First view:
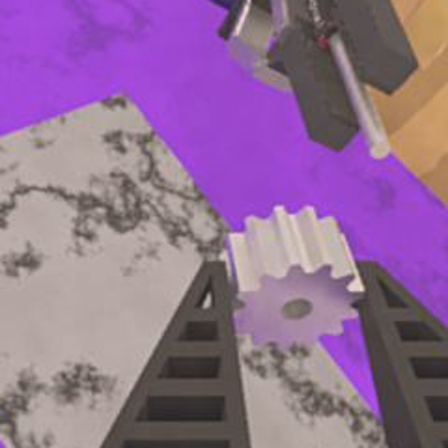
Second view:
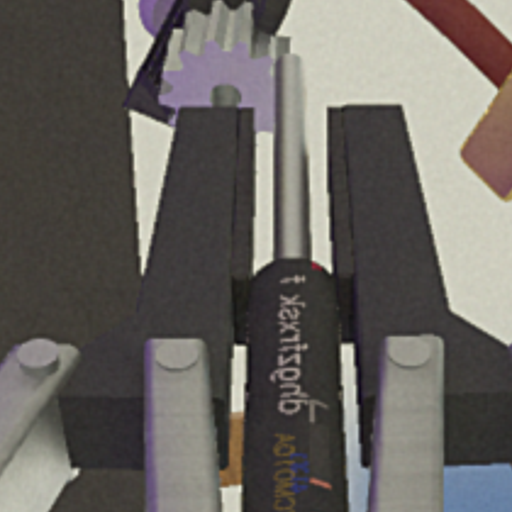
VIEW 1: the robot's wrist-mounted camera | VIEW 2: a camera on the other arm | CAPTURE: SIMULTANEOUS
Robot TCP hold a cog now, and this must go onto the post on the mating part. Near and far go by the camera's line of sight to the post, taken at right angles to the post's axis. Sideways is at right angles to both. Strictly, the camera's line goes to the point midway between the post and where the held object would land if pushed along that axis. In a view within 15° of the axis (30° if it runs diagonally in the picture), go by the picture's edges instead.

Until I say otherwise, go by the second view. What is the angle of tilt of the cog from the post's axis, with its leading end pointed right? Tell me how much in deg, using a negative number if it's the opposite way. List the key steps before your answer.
Leading end at (225, 97)
10 mm back along its center line: (229, 70)
If it were straight, that would be at (227, 72)
The difference has a component of 2.1 px right
At about 4.92 px/mm, that's 2.1 / 4.92 = 0.4 mm
Its tail end leans asin(0.4 / 10) = 2° that way, so its leading end points left
=> -2
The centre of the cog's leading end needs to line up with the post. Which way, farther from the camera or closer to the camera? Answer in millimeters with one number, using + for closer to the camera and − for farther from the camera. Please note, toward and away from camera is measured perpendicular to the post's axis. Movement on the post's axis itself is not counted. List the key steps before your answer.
The second view: leading end at (225, 97), post at (290, 67)
The first view: leading end at (280, 252), post at (380, 150)
Let g be the gap along the axis, d the offset away from the second view's camera, and s the offset to the right in the second view
s ≈ -11.2 mm
In the second view it looks -5.8 mm out along the axis: 0.5 g - 0.87 d - 0.05 s = -5.8
In the first view it looks -25.6 mm across the axis (right is positive): -0.58 d + 0.81 s = -25.6
Solving: g = 36.9 mm, d = 28.5 mm
=> +28.5
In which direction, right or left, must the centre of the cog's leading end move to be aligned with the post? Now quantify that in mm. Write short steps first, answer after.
Leading end at (225, 97), post at (290, 67)
Gap along the axis ≈ 36.8 mm
Pushed straight on, it lands at (217, 208)
Its miss has a component of 67.7 px left
Scale that way ≈ 6.04 px/mm
Offset = 67.7 / 6.04 = 11.2 mm
=> 11.2 mm right
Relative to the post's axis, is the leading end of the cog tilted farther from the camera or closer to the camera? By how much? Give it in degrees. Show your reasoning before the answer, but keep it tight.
Leading end at (225, 97)
10 mm back along its center line: (229, 70)
If it were straight, that would be at (227, 72)
The difference has a component of 1.7 px closer to the camera
At about 4.27 px/mm, that's 1.7 / 4.27 = 0.4 mm
Its tail end leans asin(0.4 / 10) = 2° that way, so its leading end points farther from the camera
=> 2° farther
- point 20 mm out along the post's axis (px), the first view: (401, 203)
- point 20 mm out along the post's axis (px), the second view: (289, 10)
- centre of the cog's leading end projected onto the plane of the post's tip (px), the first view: (260, 145)
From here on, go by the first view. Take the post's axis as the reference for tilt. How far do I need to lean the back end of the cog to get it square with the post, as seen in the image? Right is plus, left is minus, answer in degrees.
-3°
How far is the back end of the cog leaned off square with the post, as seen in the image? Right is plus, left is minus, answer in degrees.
3°
